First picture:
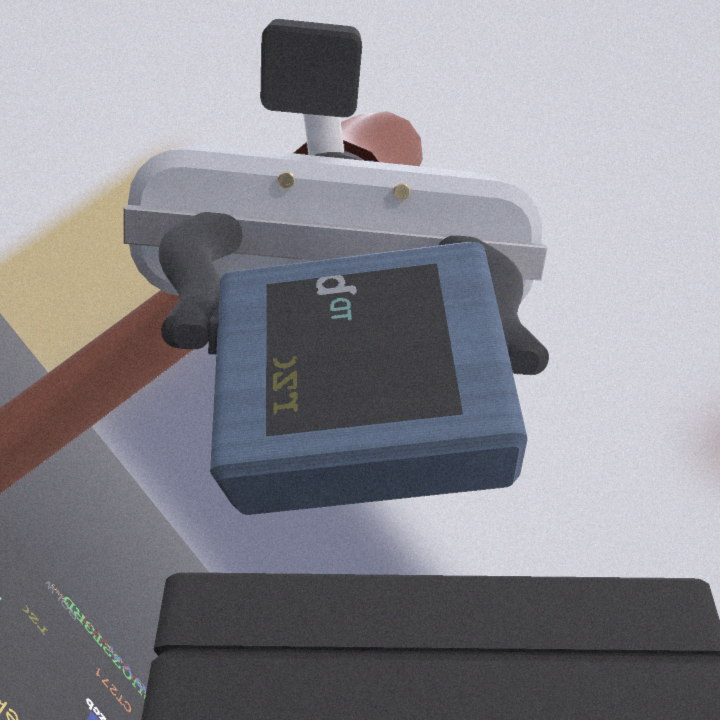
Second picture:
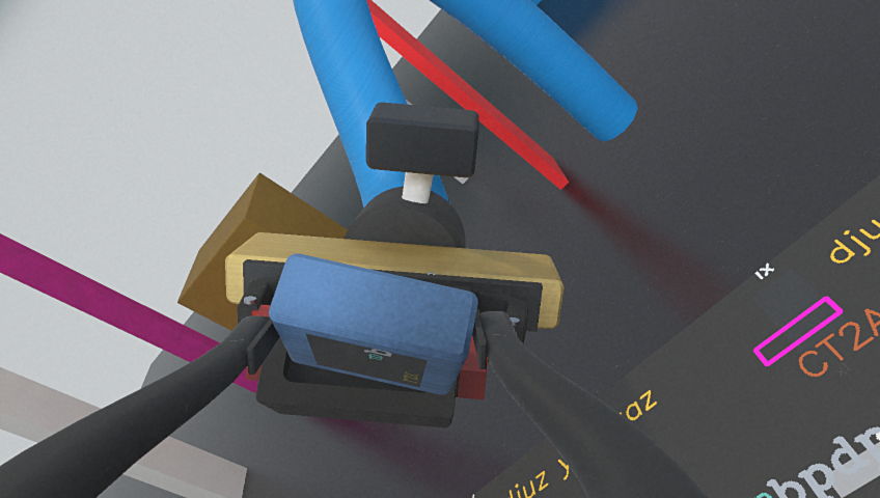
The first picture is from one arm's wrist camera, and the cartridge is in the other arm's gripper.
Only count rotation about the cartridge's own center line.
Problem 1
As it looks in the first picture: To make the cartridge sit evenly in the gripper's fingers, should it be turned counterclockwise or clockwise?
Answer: Clockwise

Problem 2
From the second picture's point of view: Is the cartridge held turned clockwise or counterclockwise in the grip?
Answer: Clockwise
